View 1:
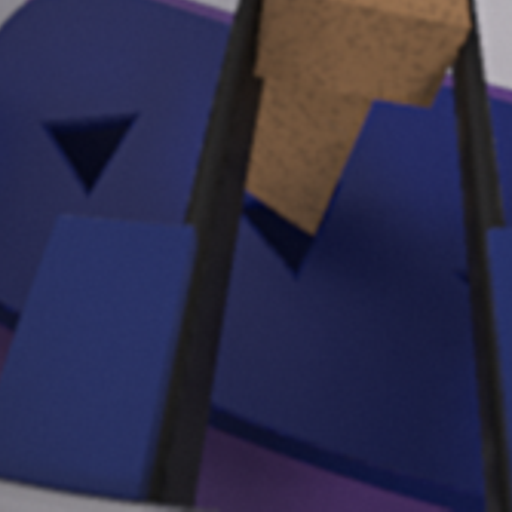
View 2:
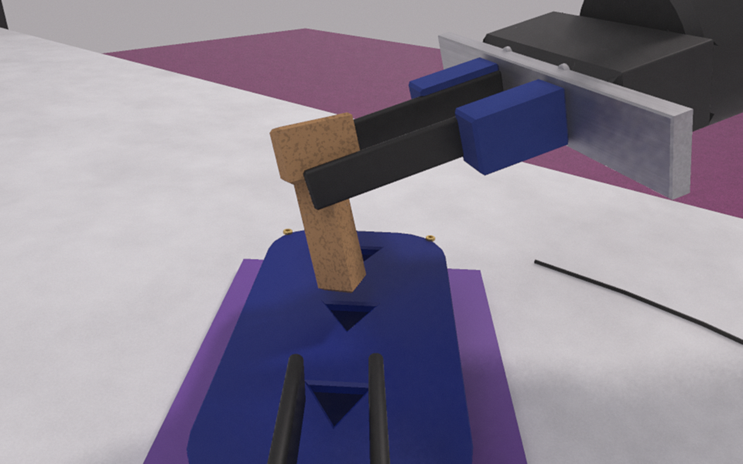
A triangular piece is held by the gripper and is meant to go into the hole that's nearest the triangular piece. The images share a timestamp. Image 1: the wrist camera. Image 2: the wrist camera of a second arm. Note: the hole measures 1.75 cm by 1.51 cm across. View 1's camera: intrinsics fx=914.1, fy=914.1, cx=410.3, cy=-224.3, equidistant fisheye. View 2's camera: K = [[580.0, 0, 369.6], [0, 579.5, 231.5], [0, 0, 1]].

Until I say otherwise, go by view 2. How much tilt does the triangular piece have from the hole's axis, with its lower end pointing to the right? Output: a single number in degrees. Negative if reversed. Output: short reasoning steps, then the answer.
Lower end at [346, 287]
50 mm back along its center line: [311, 135]
If it were straight, that would be at [348, 139]
The difference has a component of 38.3 px to the left
At about 3.36 px/mm, that's 38.3 / 3.36 = 11.4 mm
Its rear end leans asin(11.4 / 50) = 13° that way, so its lower end points to the right
Answer: 13

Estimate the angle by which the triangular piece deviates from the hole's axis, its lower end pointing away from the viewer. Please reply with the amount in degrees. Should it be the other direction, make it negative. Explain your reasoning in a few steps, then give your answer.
If it were straight, the triangular piece would be seen about 58° from end-on
It's seen about 74° from end-on
Its rear end leans 74 - 58 = 16° away from the viewer, so its lower end points toward the viewer
Answer: -16

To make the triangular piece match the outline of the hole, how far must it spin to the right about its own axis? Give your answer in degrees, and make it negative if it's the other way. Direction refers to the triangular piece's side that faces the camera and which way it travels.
-20

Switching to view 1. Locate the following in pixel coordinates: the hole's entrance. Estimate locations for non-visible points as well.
[288, 220]

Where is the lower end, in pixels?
[284, 190]

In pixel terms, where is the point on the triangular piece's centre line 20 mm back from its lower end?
[312, 115]

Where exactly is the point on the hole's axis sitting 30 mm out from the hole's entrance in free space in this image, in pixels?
[263, 131]

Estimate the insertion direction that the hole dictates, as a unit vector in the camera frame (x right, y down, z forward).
[0.01, 0.80, 0.60]

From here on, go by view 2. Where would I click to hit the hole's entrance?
[349, 311]

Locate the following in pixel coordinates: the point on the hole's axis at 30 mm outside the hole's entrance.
[350, 230]

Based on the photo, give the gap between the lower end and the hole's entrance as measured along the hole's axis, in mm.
9.3

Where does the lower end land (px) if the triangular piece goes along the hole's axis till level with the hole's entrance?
[346, 311]

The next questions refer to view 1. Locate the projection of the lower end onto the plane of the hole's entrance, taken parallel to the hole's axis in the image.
[290, 214]
